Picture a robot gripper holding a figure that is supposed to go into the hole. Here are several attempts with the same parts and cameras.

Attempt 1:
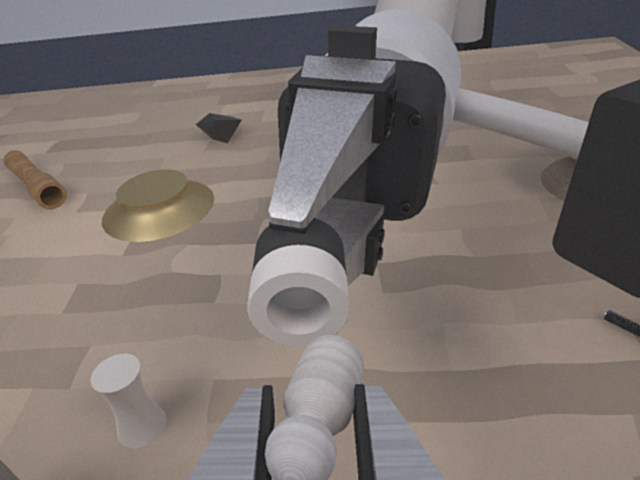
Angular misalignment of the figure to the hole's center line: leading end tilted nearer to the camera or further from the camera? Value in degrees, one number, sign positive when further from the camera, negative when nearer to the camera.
14

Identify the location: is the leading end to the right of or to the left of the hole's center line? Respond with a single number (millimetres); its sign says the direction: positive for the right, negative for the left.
7.6

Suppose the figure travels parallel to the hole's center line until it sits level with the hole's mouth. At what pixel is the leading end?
[331, 319]

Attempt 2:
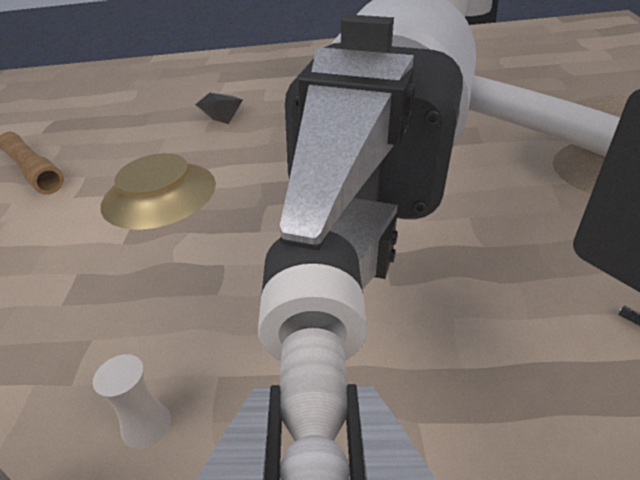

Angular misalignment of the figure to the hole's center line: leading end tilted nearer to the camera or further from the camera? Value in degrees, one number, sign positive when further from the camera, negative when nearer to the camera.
0

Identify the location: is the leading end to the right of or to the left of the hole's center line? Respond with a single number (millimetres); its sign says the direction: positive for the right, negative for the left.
0.0

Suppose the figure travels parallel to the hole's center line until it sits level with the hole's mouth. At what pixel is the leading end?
[312, 334]

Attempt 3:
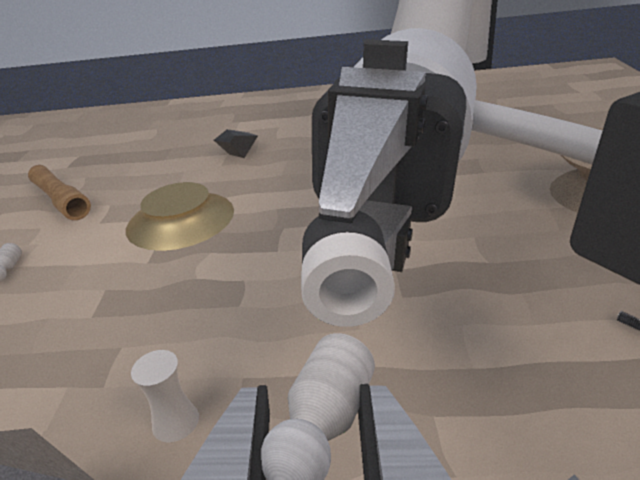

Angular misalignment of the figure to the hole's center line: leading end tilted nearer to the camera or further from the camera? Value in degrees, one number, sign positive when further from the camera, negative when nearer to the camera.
8

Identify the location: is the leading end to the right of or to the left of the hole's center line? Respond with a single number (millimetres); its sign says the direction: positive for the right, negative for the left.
-2.2

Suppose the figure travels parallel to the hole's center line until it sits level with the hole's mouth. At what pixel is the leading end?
[338, 287]

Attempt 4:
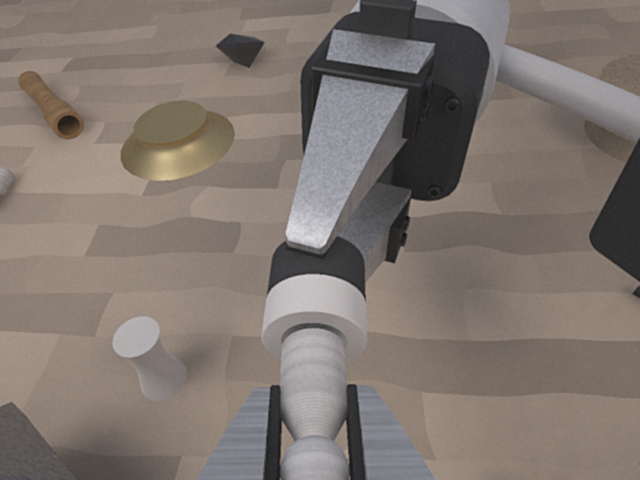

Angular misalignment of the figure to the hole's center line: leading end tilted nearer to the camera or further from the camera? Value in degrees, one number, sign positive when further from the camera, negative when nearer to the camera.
8

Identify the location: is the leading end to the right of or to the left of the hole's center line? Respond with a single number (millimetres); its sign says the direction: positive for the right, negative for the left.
-0.2

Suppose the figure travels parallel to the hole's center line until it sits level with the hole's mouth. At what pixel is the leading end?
[313, 329]

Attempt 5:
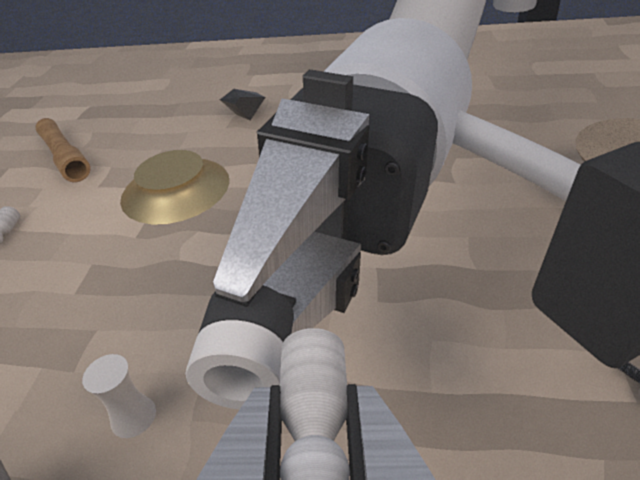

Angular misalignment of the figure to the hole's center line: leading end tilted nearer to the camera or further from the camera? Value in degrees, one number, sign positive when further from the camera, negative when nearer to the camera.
4

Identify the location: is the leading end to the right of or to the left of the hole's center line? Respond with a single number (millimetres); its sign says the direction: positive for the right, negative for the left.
16.4

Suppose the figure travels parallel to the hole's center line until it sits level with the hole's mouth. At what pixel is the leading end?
[313, 339]

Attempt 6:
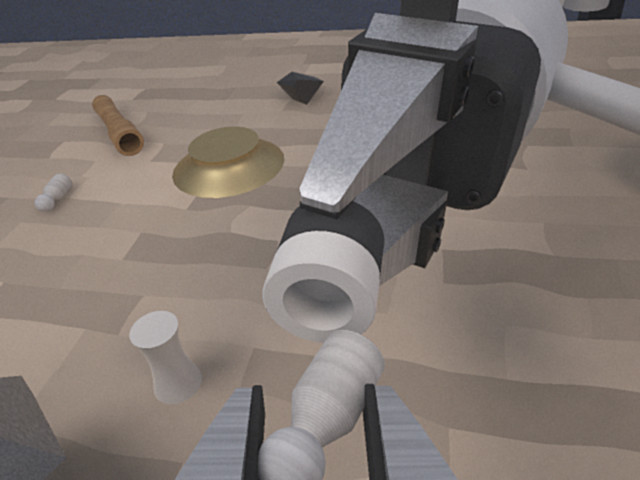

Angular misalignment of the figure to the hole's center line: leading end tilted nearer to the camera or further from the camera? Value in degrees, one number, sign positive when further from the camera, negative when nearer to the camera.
-3

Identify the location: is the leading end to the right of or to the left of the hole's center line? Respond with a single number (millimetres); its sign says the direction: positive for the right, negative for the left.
9.8

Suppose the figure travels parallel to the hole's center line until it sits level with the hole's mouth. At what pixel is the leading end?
[358, 339]

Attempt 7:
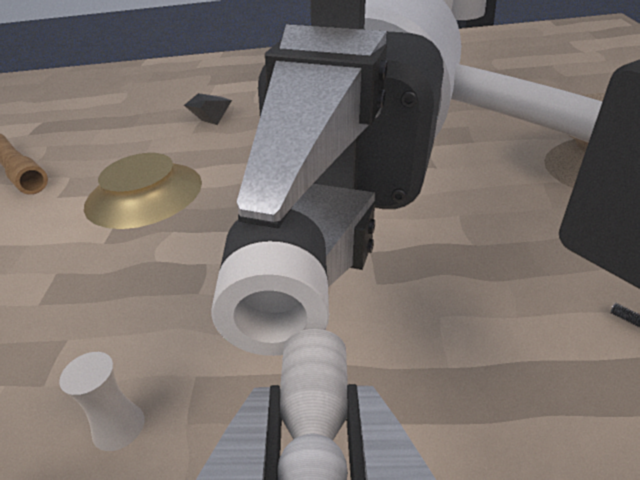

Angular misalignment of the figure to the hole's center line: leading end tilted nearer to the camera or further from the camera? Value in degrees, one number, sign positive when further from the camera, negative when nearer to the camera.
0

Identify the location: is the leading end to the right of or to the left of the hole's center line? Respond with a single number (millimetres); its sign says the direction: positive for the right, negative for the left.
9.5

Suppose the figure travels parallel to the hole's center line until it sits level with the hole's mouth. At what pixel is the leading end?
[314, 347]

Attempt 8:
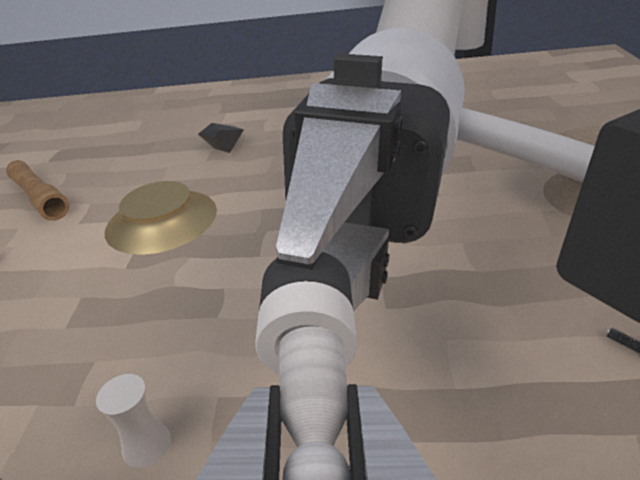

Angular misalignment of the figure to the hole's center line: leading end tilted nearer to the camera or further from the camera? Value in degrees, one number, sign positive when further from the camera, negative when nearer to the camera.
-12

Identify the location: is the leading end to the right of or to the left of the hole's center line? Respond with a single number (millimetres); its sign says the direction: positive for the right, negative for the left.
1.1

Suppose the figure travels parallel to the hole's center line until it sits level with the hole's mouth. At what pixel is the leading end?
[311, 316]
